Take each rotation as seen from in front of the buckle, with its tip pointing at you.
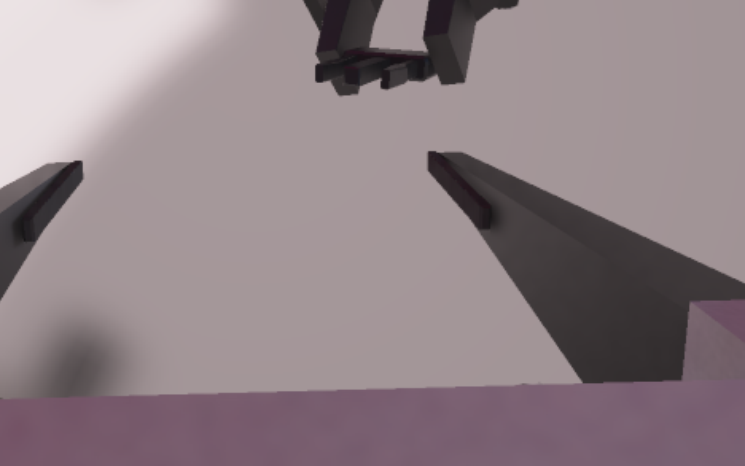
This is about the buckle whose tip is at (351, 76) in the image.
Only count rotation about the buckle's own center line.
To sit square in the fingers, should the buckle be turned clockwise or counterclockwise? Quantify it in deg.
counterclockwise, 12 degrees
